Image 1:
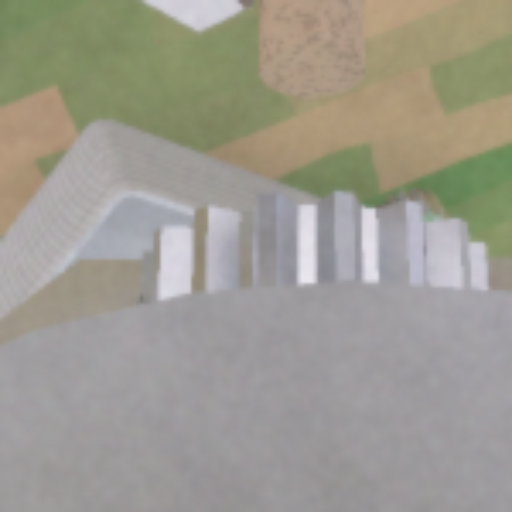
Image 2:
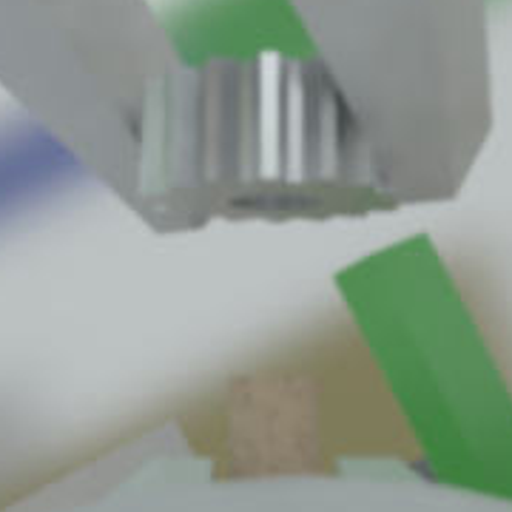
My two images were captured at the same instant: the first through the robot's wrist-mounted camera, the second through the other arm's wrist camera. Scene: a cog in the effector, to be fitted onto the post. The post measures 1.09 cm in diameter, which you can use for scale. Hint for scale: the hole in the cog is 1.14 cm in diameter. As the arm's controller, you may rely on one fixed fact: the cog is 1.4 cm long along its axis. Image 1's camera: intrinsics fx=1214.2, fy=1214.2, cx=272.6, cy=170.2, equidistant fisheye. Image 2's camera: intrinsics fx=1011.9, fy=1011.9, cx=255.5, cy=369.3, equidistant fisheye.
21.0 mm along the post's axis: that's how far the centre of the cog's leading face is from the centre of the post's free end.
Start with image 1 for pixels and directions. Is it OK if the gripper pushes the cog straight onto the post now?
Yes. It's lined up and straight, so slide it straight on.
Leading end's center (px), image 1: (314, 262)
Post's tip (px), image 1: (312, 71)
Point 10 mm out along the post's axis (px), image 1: (313, 158)
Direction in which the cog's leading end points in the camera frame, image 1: [0.00, -0.90, 0.43]
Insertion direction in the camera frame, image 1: [0.00, -0.90, 0.43]
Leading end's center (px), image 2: (274, 202)
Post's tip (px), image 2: (274, 376)
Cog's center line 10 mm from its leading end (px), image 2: (274, 122)
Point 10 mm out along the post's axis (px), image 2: (274, 293)
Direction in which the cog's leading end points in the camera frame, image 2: [0.00, 1.00, 0.00]
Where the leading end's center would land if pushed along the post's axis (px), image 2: (274, 376)
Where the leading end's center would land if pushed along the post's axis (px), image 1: (312, 71)
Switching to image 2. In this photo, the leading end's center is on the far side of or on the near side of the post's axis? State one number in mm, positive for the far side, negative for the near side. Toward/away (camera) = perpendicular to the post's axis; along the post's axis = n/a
0
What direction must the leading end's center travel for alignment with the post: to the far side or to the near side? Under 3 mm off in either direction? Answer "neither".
neither
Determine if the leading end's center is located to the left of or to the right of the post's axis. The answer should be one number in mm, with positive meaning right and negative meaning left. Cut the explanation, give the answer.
0
